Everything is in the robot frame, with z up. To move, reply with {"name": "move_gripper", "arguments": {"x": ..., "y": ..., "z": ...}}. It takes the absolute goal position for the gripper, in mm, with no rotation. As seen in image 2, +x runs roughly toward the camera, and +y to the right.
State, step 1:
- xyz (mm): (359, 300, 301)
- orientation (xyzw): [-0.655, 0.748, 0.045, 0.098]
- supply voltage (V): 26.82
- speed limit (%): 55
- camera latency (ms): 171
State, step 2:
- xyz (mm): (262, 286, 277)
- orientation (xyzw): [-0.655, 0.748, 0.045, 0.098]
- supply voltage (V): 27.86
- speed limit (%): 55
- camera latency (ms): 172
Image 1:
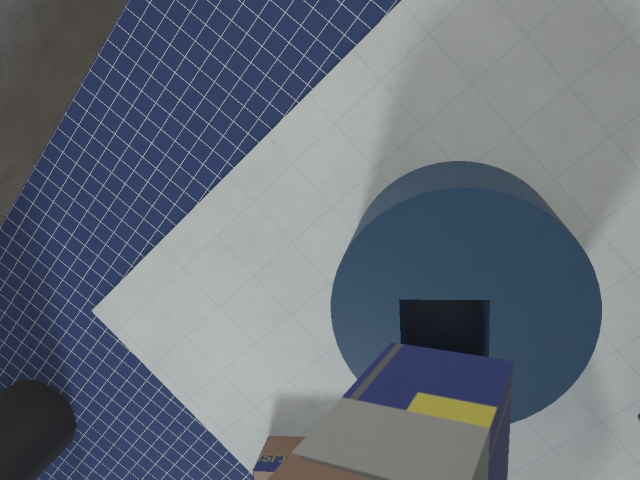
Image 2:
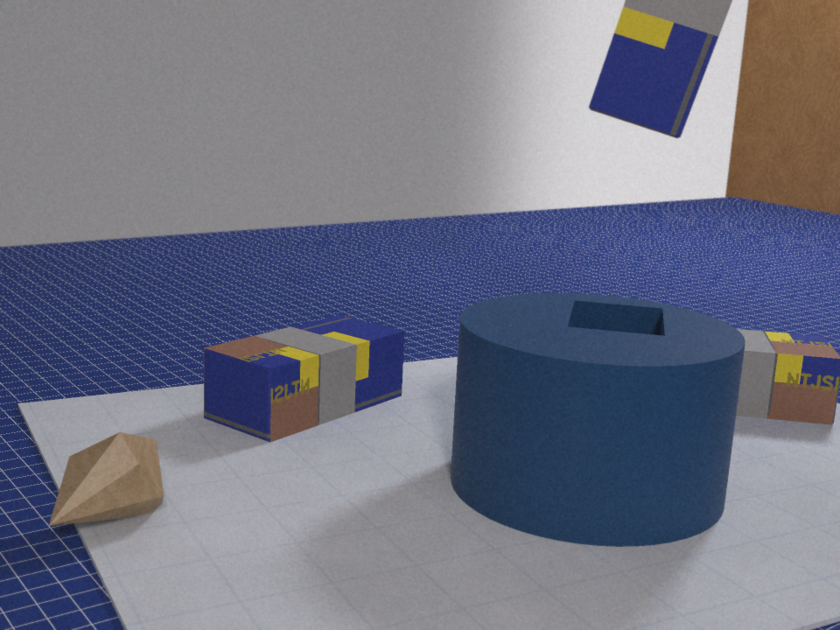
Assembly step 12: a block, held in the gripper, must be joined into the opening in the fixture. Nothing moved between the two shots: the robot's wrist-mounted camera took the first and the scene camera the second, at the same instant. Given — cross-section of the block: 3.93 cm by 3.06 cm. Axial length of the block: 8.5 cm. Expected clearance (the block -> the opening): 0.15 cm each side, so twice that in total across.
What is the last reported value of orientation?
[-0.655, 0.748, 0.045, 0.098]
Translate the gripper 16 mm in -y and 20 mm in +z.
{"name": "move_gripper", "arguments": {"x": 262, "y": 270, "z": 297}}
